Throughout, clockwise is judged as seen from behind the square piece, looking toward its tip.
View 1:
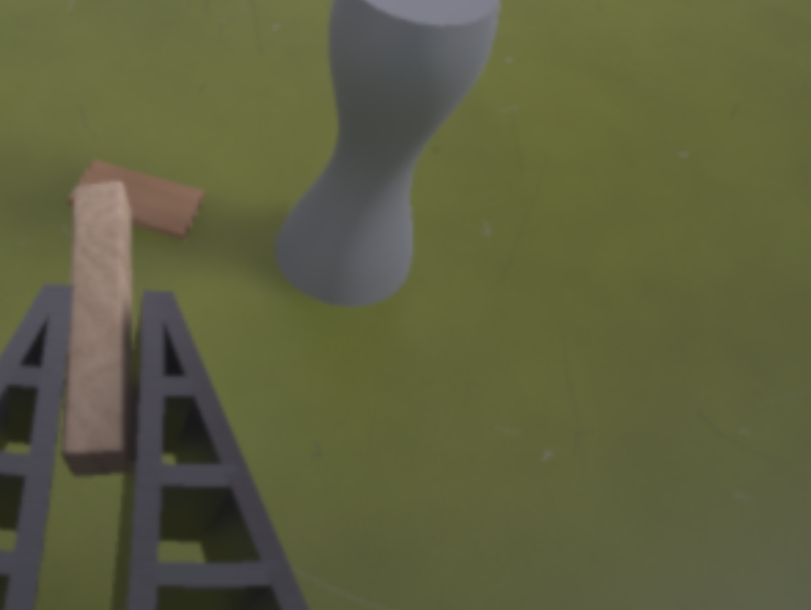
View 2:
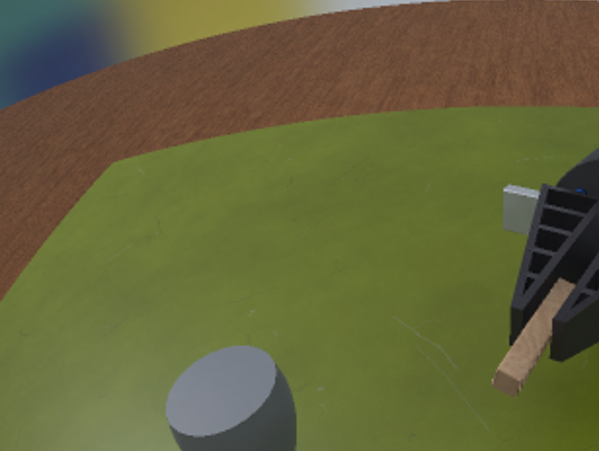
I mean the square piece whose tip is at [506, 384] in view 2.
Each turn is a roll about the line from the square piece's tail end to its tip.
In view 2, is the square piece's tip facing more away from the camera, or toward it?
Toward

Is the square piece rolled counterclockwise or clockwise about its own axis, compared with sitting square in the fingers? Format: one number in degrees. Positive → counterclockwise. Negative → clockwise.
15
